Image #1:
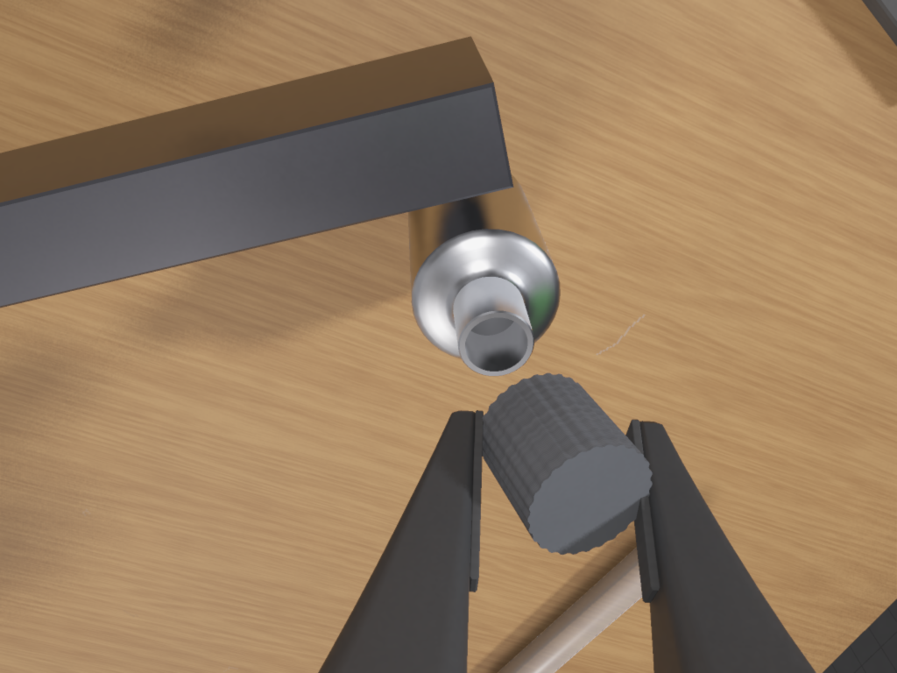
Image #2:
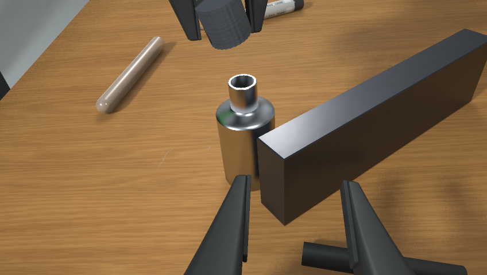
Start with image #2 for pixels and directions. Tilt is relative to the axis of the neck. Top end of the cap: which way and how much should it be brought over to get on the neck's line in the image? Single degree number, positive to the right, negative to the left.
15°
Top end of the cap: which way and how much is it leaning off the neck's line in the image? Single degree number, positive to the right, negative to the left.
-15°
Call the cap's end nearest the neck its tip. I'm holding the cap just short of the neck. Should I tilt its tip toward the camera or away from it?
Toward the camera.
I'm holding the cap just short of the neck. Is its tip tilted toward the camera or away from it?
Away from the camera.
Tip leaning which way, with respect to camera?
Away from the camera.
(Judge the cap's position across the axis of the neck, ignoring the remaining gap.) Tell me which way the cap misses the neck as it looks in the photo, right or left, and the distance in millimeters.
Left, 3.1 millimeters
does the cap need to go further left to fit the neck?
no
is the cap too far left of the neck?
yes
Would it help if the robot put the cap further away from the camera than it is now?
Yes
